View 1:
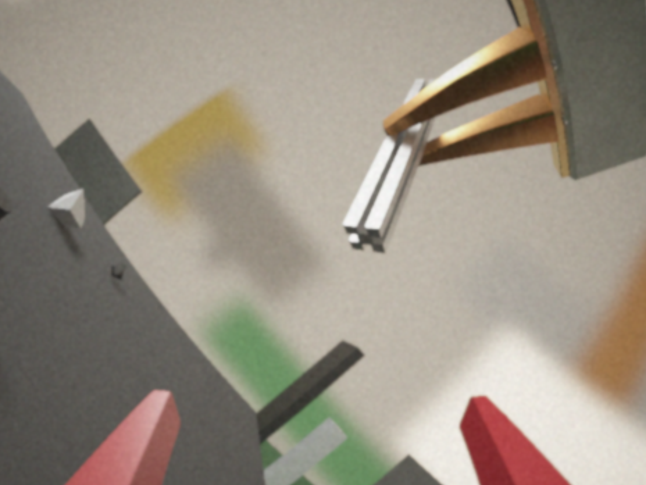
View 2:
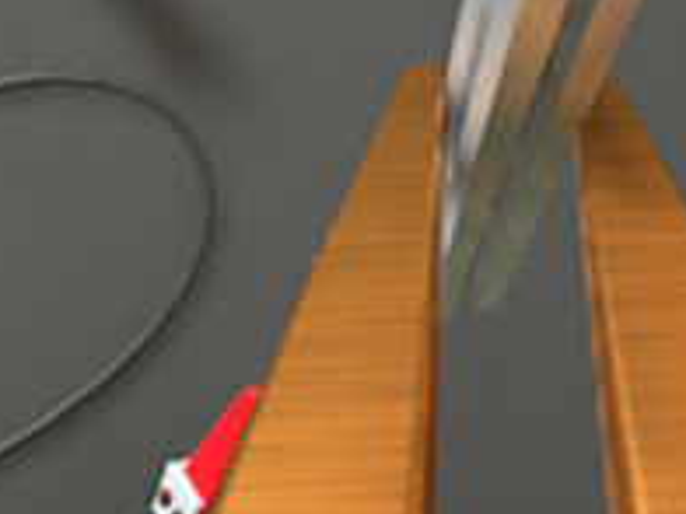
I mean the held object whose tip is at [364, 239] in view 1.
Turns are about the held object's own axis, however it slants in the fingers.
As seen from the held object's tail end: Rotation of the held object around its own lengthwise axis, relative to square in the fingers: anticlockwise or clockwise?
Anticlockwise
